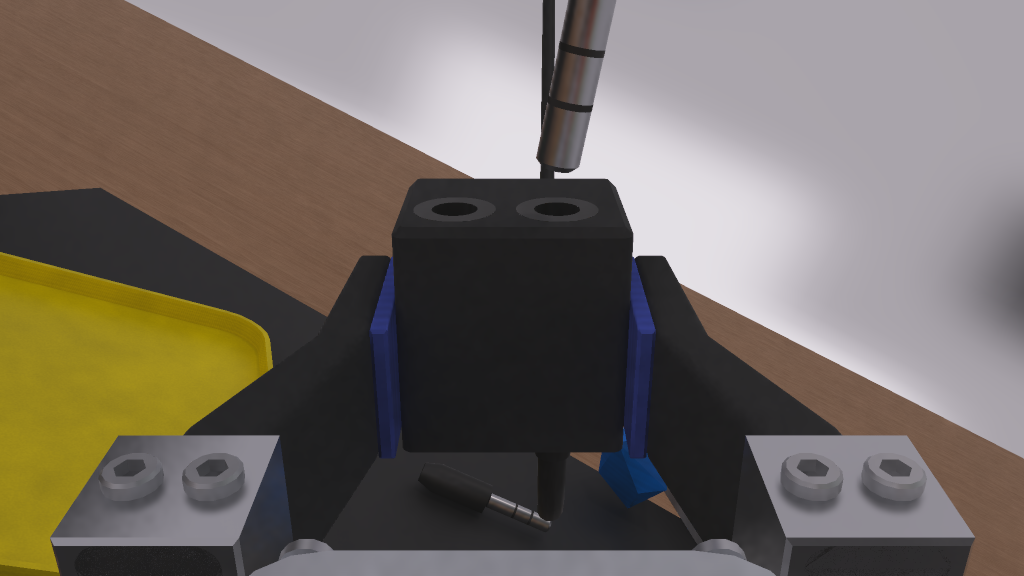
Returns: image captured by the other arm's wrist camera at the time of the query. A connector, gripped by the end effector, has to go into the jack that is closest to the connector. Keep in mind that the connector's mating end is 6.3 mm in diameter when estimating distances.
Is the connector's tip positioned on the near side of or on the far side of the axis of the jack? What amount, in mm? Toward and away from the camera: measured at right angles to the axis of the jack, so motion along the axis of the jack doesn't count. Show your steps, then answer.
Leading end at [556, 168], jack at [557, 209]
Gap along the axis ≈ 6.9 mm
Pushed straight in, it lands at [555, 214]
Its miss has a component of 5.1 px to the near side
Scale that way ≈ 2.02 px/mm
Offset = 5.1 / 2.02 = 2.5 mm
Final answer: Near side, 2.5 mm
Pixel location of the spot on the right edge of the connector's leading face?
[571, 171]
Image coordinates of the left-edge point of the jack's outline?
[534, 208]
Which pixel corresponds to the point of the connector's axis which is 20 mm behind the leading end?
[586, 26]
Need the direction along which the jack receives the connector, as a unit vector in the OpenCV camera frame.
[0.00, 0.93, 0.38]
